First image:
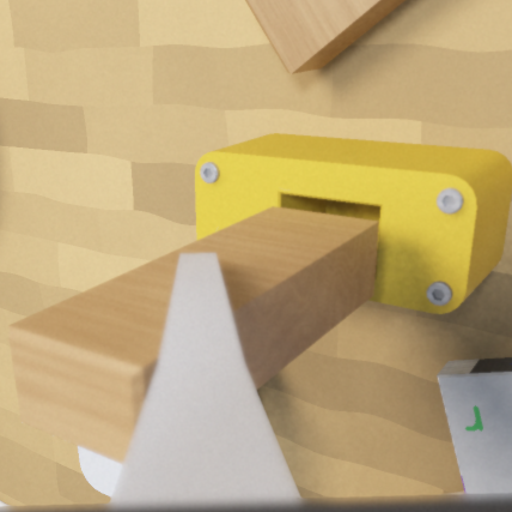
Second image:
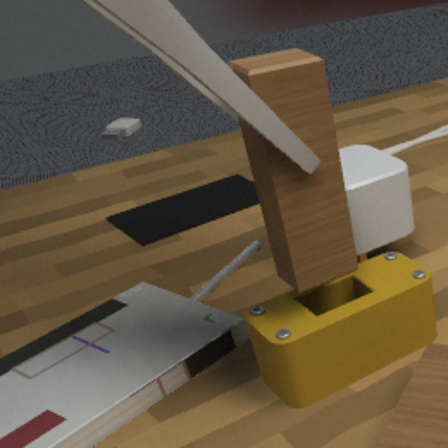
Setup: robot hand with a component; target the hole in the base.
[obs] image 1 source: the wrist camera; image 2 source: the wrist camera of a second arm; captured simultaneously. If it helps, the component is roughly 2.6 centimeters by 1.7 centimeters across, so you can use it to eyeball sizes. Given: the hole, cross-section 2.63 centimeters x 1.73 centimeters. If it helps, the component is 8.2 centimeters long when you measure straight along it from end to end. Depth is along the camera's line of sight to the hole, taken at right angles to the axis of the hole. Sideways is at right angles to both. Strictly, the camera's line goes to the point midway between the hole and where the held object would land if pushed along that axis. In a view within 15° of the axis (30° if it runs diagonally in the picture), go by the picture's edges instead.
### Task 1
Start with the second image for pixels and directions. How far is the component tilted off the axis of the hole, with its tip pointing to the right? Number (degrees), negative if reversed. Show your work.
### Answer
Tip at (319, 274)
50 mm back along its center line: (293, 153)
If it were straight, that would be at (293, 153)
The difference has a component of 0.0 px to the left
At about 2.95 px/mm, that's 0.0 / 2.95 = 0.0 mm
Its rear end leans asin(0.0 / 50) = 0° that way
=> 0
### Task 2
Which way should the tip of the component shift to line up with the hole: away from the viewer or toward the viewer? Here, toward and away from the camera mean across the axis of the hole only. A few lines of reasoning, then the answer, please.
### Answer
The second image: tip at (319, 274), hole at (335, 294)
The first image: tip at (324, 248), hole at (326, 234)
Let g be the gap along the axis, d the offset away from the second image's camera, and s the offset to the right in the second image
s ≈ -4.5 mm
In the second image it looks 8.7 mm out along the axis: 0.85 g + 0.52 d = 8.7
In the first image it looks 2.5 mm across the axis (down is positive): 0.5 d - 0.86 s = 2.5
Solving: g = 11.9 mm, d = -2.7 mm
=> away
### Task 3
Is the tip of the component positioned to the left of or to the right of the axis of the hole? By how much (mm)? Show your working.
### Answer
Tip at (319, 274), hole at (335, 294)
Gap along the axis ≈ 11.9 mm
Pushed straight in, it lands at (324, 299)
Its miss has a component of 11.4 px to the left
Scale that way ≈ 2.54 px/mm
Offset = 11.4 / 2.54 = 4.5 mm
=> 4.5 mm left
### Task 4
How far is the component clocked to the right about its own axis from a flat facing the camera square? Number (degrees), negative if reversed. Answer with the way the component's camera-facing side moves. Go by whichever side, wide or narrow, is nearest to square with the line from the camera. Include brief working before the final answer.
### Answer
Across its tip, its midline runs from (291, 285) to (345, 264)
Square to the camera, that would run from (288, 280) to (349, 269)
So it's rolled about 24° to the right
=> 24
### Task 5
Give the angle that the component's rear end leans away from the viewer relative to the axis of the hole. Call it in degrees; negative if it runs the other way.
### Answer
0
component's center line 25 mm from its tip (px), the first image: (269, 281)
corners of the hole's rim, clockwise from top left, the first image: (279, 193), (380, 206), (374, 277), (278, 259)
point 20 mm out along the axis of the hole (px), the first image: (286, 257)
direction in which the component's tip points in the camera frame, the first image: [0.58, -0.34, 0.74]
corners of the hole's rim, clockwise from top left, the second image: (295, 298), (351, 274), (374, 290), (316, 315)
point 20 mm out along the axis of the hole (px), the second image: (326, 251)
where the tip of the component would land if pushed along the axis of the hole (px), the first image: (346, 235)
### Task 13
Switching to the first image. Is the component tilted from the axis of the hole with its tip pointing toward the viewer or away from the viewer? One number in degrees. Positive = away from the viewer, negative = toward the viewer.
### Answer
0
